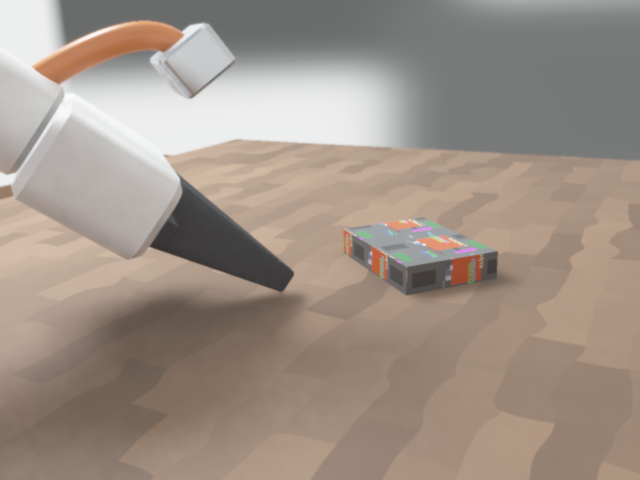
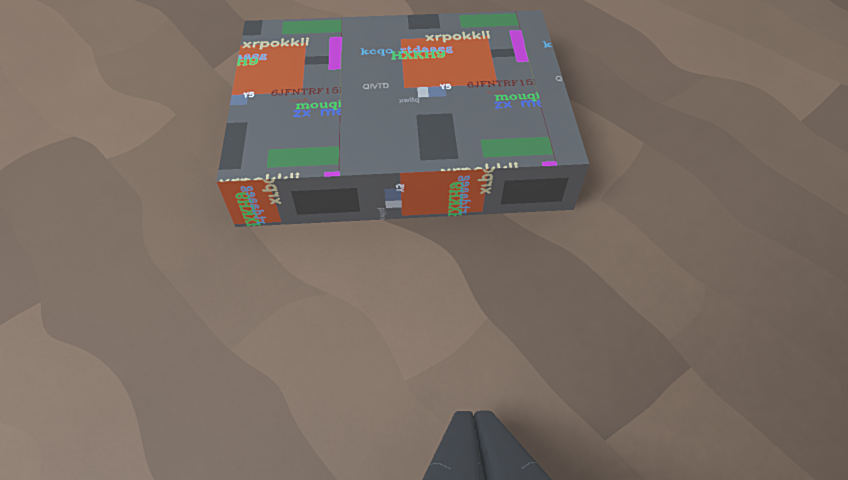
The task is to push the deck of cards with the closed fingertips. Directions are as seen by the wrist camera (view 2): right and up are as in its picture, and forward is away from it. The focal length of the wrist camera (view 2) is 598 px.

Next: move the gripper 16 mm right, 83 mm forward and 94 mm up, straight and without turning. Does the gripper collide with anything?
Yes
